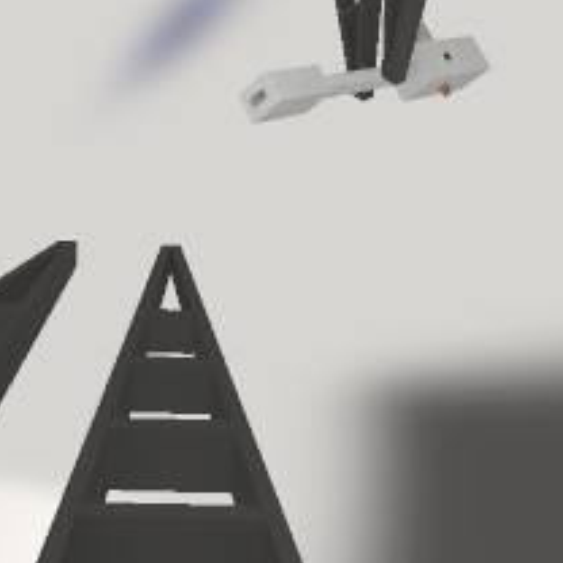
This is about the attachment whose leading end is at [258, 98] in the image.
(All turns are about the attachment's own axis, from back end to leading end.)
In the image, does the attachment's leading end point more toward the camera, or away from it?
Toward

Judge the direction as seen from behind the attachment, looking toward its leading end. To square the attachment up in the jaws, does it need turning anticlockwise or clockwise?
Anticlockwise
